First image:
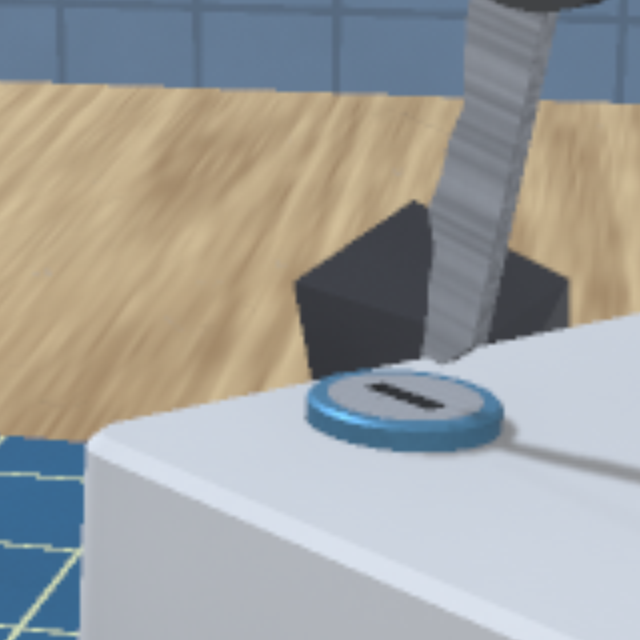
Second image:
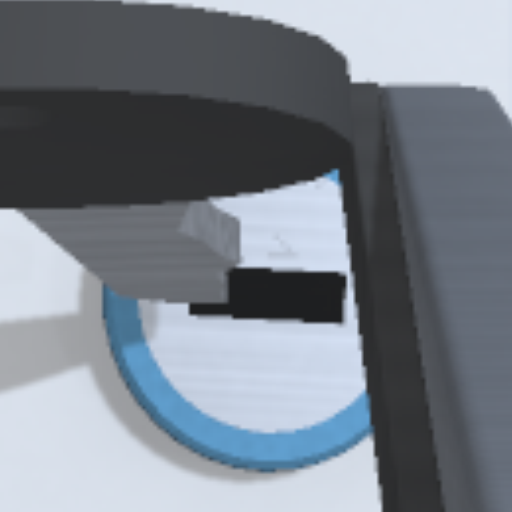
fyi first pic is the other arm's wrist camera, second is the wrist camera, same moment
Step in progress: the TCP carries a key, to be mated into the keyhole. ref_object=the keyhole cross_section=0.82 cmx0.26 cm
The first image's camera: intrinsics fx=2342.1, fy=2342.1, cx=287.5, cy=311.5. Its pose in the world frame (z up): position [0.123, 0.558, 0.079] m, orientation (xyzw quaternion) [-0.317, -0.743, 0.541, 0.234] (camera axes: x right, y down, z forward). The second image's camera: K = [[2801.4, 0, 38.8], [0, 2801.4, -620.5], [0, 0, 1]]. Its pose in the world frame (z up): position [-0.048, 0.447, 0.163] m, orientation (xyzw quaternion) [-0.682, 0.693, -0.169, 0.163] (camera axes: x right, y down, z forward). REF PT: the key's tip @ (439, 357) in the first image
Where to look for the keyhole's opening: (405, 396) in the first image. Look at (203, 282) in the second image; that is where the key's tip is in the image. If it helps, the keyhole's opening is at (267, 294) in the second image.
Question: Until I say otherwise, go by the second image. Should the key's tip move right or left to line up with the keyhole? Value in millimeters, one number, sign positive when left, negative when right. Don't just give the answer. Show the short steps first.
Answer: Leading end at (203, 282), keyhole at (267, 294)
Gap along the axis ≈ 4.5 mm
Pushed straight in, it lands at (198, 290)
Its miss has a component of 68.6 px left
Scale that way ≈ 19.06 px/mm
Offset = 68.6 / 19.06 = 3.6 mm
=> -3.6

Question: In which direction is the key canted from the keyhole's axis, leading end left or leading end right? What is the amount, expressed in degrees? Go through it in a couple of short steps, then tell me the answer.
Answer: Leading end at (203, 282)
30 mm back along its center line: (101, 177)
If it were straight, that would be at (242, 214)
The difference has a component of 140.4 px left
At about 24.18 px/mm, that's 140.4 / 24.18 = 5.8 mm
Its rear end leans asin(5.8 / 30) = 11° that way, so its leading end points right
=> 11° right

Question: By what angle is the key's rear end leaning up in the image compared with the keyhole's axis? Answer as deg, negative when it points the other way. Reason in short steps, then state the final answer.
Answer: Leading end at (203, 282)
30 mm back along its center line: (101, 177)
If it were straight, that would be at (242, 214)
The difference has a component of 38.5 px up in the image
At about 25.01 px/mm, that's 38.5 / 25.01 = 1.5 mm
Its rear end leans asin(1.5 / 30) = 3° that way, so its leading end points down in the image
=> 3

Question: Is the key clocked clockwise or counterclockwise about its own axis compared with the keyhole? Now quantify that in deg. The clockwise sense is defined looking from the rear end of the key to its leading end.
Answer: 3° counterclockwise
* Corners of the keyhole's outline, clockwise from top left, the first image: (362, 387), (383, 382), (449, 406), (428, 411)
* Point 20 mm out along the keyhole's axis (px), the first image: (422, 171)
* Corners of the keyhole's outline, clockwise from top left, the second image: (190, 264), (345, 273), (345, 324), (189, 315)
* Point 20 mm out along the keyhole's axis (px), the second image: (300, 255)
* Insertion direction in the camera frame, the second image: [0.00, 0.39, 0.92]
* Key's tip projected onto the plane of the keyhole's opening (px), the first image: (435, 407)
